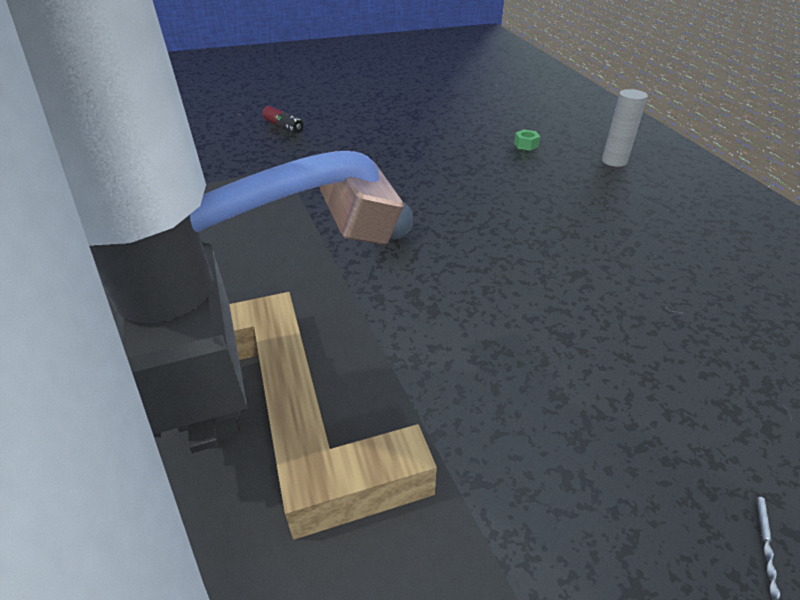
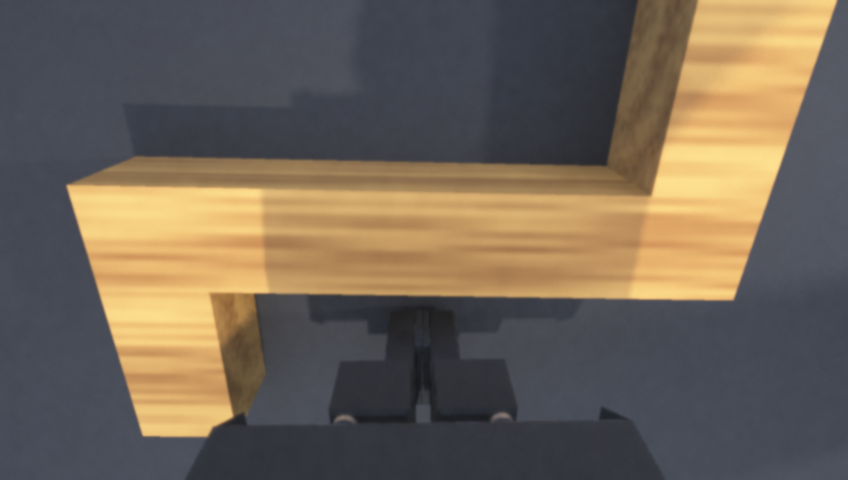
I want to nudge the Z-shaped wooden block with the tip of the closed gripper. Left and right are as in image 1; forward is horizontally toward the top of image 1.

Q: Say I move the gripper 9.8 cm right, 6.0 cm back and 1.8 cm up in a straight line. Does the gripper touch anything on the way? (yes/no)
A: yes
